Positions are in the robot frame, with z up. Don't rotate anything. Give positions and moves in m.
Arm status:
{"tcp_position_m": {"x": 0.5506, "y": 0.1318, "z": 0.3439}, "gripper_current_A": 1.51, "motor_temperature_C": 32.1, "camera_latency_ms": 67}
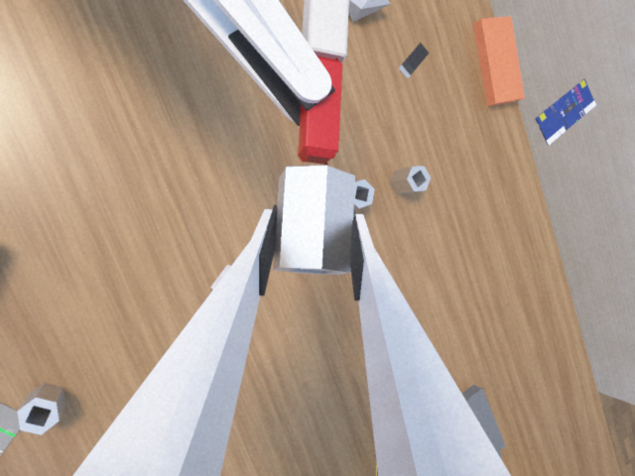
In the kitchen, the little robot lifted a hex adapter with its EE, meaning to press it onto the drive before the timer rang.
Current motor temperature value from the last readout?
32.1 C
